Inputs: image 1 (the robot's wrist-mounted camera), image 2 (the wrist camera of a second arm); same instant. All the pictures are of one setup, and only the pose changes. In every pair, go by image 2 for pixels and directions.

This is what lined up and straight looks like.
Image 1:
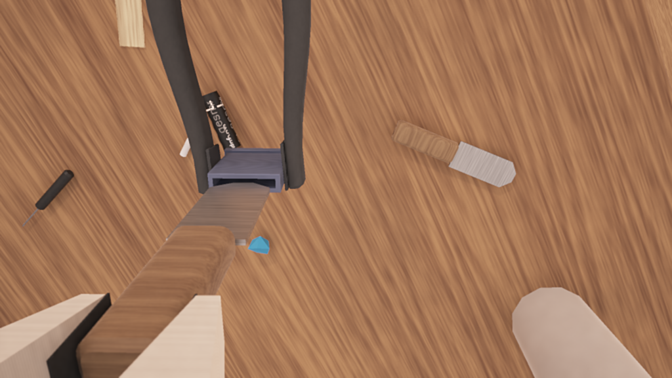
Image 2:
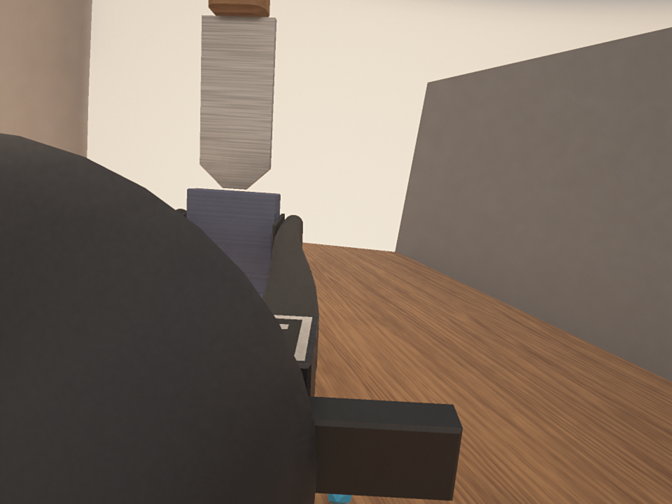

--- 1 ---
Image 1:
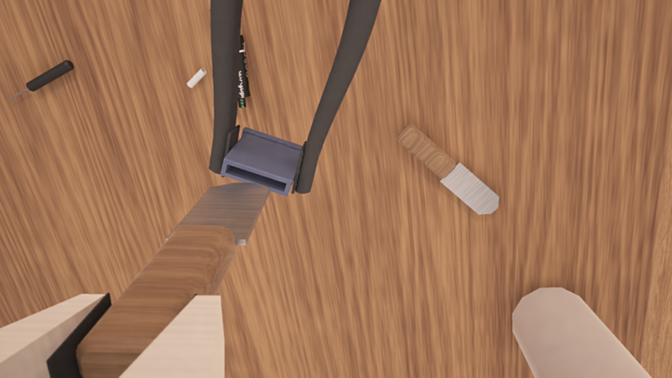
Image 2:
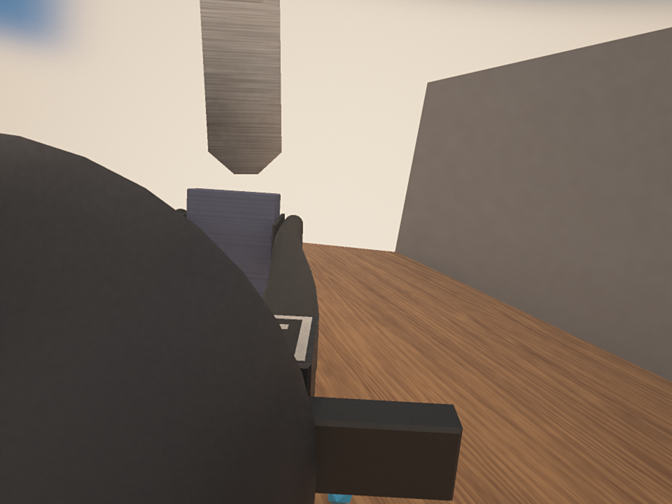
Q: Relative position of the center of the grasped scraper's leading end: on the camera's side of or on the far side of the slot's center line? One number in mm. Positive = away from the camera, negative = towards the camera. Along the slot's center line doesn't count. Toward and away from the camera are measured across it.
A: +0.1
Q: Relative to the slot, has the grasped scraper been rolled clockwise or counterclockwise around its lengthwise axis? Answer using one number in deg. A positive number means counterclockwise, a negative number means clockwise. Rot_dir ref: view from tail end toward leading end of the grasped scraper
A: +18
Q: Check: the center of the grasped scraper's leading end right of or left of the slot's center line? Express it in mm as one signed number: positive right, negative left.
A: +4.0
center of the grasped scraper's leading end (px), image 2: (246, 174)
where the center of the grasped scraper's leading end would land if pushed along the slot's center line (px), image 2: (245, 191)
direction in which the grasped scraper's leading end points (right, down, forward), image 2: [-0.02, 0.96, 0.28]

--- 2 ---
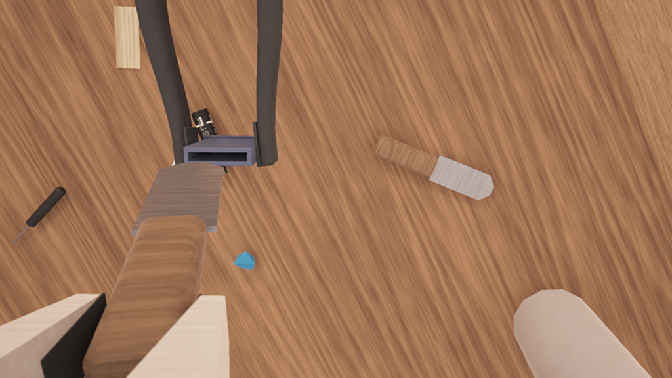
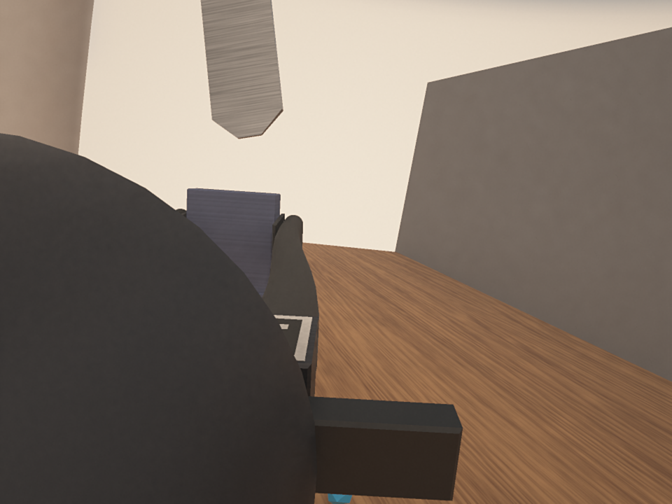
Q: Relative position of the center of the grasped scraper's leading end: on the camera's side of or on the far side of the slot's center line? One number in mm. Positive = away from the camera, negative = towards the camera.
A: -1.6
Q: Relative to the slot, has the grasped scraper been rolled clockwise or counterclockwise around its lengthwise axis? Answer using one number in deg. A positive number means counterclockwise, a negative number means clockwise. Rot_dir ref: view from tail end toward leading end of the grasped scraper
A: -1
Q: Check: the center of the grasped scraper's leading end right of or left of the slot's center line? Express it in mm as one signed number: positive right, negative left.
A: +4.8
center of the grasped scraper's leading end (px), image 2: (249, 136)
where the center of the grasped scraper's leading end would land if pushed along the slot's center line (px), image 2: (248, 191)
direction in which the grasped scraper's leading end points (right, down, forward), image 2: [0.11, 0.99, -0.07]

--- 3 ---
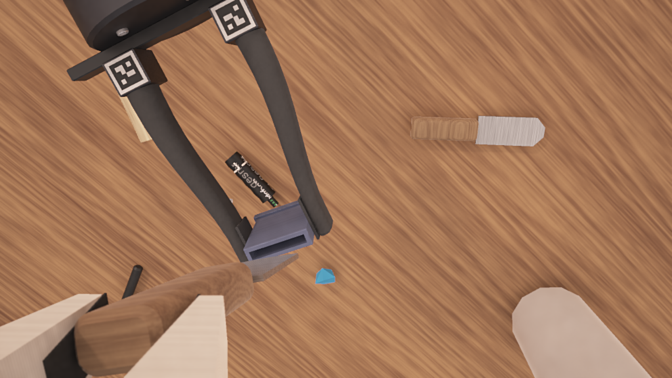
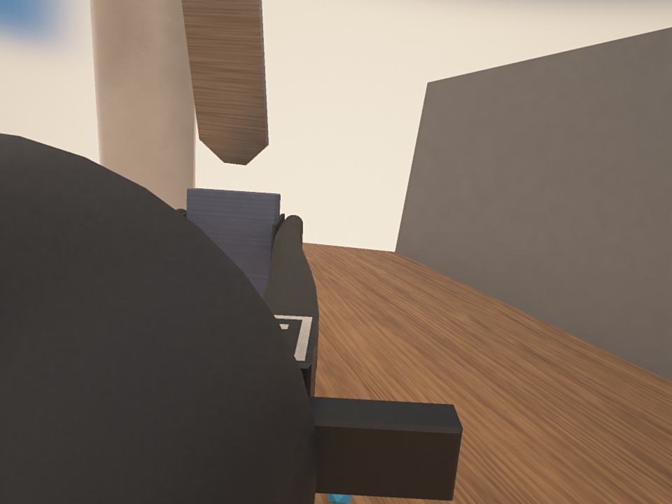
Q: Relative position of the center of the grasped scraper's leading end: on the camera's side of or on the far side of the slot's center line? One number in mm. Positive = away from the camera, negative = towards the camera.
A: +0.1
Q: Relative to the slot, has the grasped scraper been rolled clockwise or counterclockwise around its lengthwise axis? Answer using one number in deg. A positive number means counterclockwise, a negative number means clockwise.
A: -8
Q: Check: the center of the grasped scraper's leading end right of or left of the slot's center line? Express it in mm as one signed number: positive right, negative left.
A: +0.1
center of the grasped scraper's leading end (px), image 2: (235, 163)
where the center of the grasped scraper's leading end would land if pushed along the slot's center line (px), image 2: (234, 190)
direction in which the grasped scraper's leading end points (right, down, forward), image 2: [-0.03, 0.87, 0.50]
